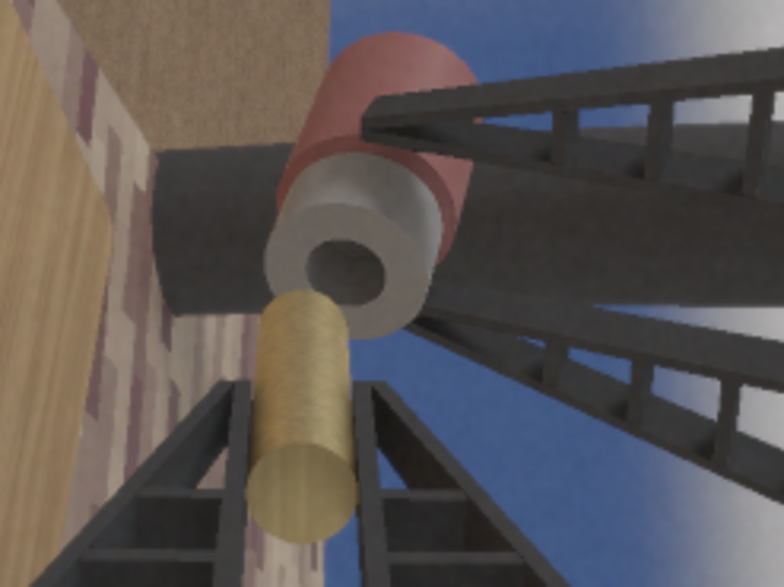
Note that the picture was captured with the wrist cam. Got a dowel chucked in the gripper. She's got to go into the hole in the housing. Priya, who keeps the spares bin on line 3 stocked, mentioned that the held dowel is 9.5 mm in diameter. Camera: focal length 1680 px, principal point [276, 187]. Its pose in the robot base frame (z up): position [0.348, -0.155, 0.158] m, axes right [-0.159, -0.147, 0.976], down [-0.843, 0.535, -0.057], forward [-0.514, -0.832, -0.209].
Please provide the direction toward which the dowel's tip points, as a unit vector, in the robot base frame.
[-0.26, -0.95, -0.17]

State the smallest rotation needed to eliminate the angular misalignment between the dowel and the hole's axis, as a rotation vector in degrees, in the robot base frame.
[-14, 1, 15]

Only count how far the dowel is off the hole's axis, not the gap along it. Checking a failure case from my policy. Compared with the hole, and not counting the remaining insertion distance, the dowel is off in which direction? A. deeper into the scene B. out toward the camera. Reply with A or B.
B

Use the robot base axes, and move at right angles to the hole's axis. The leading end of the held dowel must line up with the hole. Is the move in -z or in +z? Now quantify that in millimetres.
-z, 0.4 mm

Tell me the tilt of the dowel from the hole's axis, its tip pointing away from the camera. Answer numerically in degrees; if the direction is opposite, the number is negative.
20

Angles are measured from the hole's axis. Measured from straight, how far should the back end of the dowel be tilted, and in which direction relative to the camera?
20°, away from the camera

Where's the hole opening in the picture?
[345, 273]

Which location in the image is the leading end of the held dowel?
[302, 331]

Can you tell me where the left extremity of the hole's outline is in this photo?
[306, 259]

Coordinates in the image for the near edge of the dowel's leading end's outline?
[314, 291]

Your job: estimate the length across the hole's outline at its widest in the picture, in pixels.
82 px

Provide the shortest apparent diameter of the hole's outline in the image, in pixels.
65 px

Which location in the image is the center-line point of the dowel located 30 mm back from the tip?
[302, 452]

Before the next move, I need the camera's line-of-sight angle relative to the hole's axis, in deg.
38°

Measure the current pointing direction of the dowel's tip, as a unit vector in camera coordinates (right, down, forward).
[0.02, -0.28, 0.96]

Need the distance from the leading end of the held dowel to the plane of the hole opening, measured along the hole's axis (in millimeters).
20.7 mm

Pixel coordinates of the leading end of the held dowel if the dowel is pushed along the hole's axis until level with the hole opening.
[340, 223]

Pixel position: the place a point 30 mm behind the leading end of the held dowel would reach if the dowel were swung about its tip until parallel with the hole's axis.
[233, 529]
